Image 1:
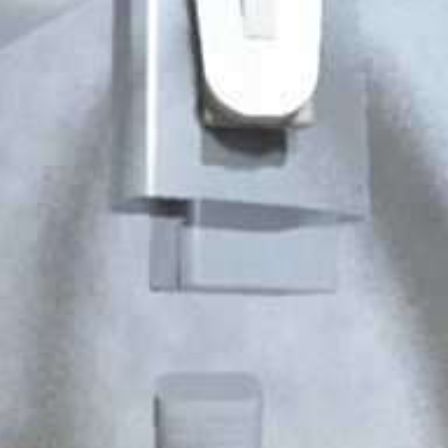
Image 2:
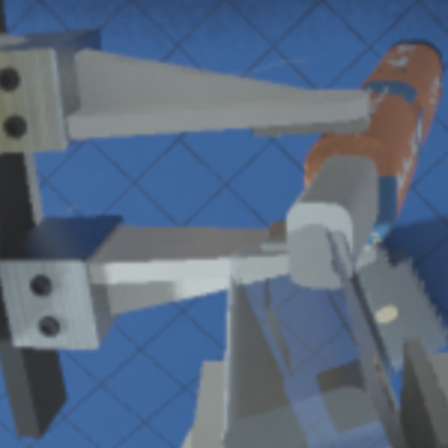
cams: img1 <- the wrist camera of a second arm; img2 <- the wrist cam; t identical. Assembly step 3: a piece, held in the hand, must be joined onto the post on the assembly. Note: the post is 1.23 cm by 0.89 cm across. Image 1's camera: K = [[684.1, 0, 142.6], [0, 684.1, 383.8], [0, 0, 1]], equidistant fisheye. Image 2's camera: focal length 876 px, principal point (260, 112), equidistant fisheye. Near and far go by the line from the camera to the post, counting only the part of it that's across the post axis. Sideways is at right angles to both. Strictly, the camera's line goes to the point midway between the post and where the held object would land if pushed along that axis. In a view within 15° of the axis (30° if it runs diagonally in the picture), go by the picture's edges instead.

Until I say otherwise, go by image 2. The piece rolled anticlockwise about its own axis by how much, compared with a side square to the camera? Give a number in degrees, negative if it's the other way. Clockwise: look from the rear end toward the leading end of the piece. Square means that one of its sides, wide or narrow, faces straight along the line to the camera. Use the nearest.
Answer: 12.1

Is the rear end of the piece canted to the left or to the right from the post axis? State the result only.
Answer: right

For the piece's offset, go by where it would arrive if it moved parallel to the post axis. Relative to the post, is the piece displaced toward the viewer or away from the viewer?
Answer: Away from the viewer

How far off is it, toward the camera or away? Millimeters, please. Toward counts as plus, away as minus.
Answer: -2.7 mm

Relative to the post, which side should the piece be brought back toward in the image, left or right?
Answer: Left

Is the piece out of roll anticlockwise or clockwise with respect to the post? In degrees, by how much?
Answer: anticlockwise, 18.9°

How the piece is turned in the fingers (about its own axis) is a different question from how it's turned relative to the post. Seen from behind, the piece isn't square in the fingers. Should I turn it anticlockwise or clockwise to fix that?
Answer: clockwise
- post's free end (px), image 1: (208, 386)
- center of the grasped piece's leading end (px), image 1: (240, 292)
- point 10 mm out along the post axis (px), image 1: (208, 301)
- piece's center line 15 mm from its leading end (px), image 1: (240, 159)
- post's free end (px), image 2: (319, 246)
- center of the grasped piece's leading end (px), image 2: (312, 305)
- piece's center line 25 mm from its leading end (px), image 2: (330, 418)
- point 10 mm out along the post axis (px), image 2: (302, 276)
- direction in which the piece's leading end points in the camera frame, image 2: [-0.02, -0.25, 0.97]
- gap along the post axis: 10.7 mm
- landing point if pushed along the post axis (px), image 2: (329, 271)
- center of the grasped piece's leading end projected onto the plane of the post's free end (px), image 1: (238, 381)
